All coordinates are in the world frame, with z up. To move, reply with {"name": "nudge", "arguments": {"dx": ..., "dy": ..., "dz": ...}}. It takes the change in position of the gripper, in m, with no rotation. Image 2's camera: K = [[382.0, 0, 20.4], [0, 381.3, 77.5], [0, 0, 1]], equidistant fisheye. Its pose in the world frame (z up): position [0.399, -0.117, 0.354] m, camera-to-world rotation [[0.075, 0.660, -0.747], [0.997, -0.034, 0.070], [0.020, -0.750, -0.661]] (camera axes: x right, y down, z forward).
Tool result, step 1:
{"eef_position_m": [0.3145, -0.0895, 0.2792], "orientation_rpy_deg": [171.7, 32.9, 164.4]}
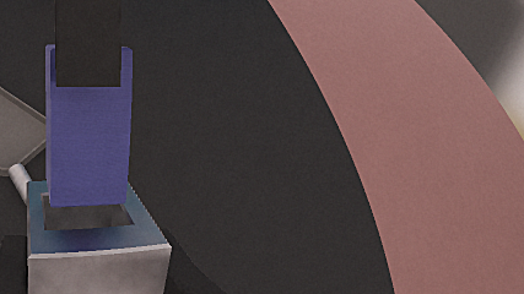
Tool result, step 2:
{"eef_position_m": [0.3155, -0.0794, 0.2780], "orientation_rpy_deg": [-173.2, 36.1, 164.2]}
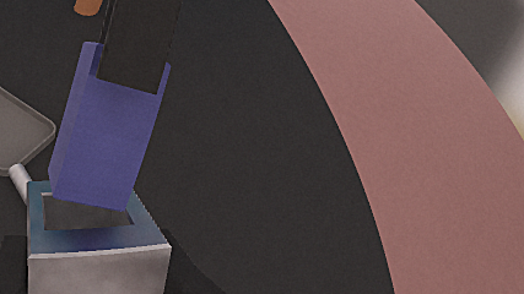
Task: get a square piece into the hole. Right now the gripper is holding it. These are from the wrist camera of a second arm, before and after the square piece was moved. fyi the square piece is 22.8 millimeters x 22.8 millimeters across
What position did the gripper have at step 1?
[0.3145, -0.0895, 0.2792]
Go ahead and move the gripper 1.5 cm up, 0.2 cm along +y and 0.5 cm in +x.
{"name": "nudge", "arguments": {"dx": 0.0050, "dy": 0.0020, "dz": 0.0150}}
